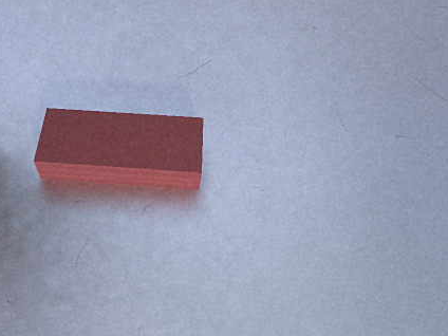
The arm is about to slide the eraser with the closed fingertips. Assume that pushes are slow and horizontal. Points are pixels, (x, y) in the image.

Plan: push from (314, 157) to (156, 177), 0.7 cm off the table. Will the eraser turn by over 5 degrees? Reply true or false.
true

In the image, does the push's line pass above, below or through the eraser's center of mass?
Below it
